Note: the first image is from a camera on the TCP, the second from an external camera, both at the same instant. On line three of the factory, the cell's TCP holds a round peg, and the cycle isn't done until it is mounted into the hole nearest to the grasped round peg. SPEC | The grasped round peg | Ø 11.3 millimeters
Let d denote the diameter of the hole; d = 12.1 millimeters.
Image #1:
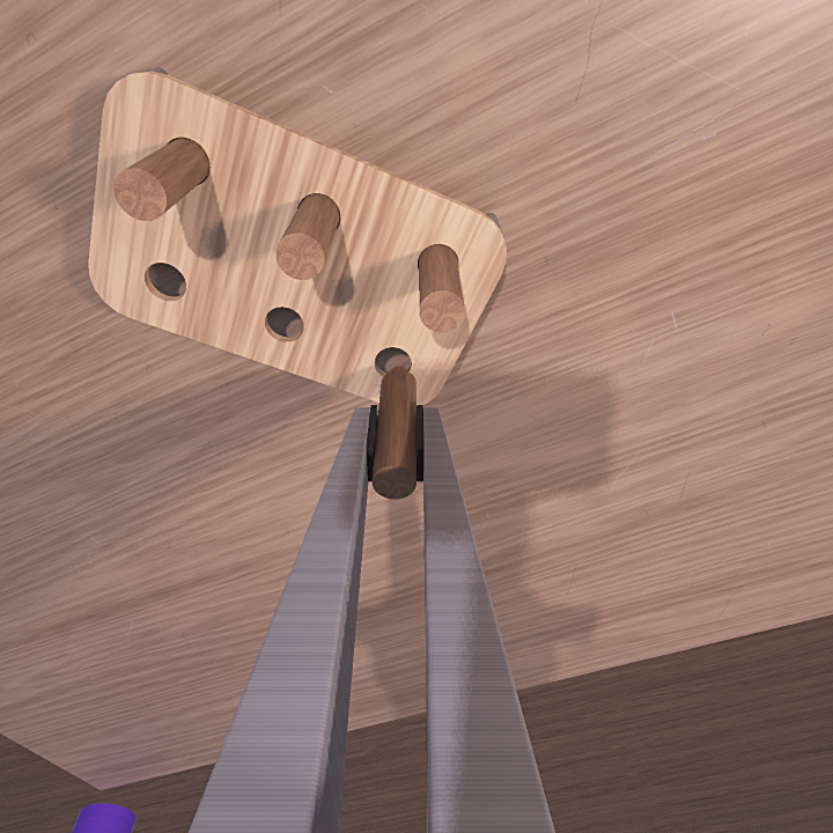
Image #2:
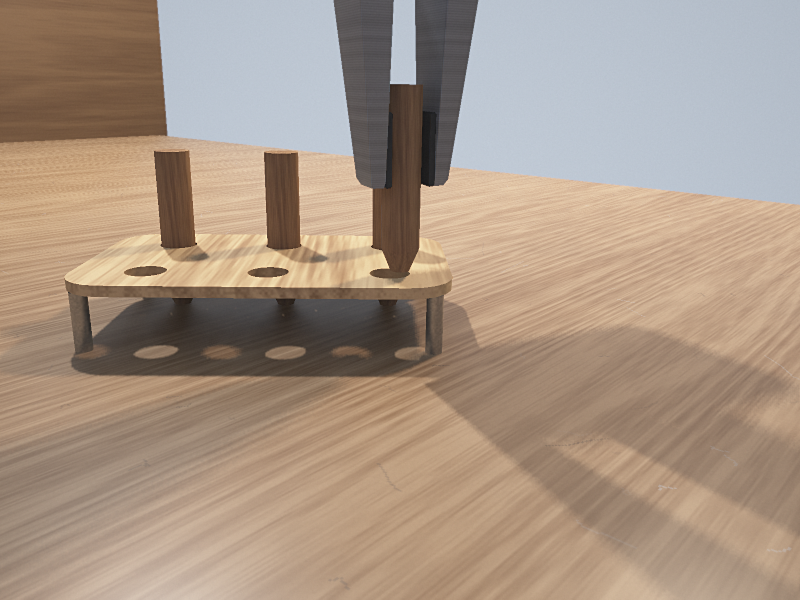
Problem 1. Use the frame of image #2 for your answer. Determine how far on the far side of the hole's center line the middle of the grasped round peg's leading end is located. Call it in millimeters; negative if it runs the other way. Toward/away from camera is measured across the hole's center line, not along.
-1.7
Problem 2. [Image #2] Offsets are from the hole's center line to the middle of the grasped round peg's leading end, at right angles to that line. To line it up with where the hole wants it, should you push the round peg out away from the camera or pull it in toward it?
Push out
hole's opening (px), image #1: (393,363)
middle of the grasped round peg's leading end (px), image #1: (399,373)
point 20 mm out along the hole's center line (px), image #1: (390,397)
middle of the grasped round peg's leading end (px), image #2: (399,270)
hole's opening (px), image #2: (389,273)
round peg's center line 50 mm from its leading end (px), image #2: (402,94)
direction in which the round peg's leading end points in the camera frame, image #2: [-0.02, 0.96, 0.29]
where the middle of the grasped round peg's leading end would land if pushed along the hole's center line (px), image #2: (399,274)
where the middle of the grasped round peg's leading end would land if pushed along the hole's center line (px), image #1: (399,371)
